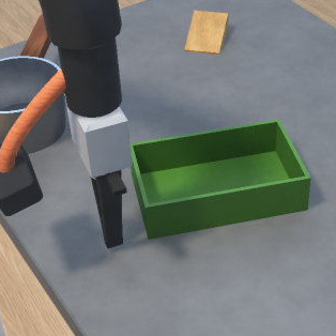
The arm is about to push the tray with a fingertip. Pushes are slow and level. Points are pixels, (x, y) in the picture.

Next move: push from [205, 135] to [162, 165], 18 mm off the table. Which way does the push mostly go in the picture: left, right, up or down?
left

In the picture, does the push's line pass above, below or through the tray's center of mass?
Above it

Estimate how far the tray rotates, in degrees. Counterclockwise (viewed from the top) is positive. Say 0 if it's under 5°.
14
